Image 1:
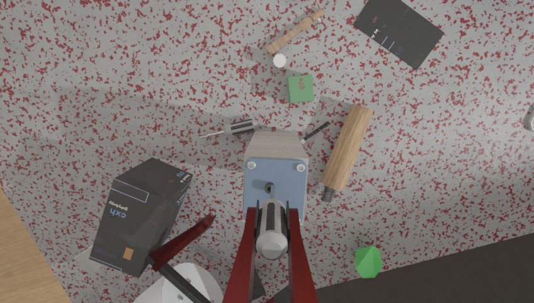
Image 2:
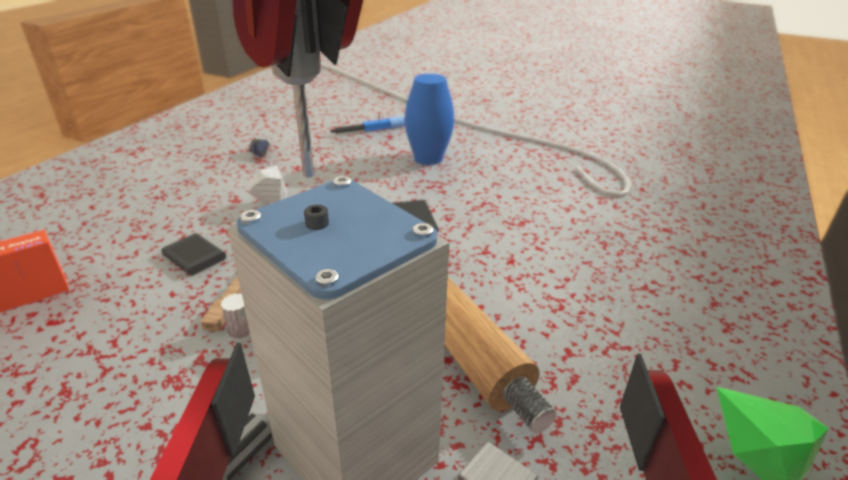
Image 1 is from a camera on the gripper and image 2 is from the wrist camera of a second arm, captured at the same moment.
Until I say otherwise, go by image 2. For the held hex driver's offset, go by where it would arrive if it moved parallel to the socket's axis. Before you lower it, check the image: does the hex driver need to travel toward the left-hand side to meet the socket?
No

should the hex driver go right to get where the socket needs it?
yes

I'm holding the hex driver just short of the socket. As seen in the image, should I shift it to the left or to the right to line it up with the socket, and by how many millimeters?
To the right, 1 mm

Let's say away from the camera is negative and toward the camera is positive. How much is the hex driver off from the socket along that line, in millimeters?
-6 mm

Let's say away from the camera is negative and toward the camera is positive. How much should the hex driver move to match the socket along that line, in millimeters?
+6 mm
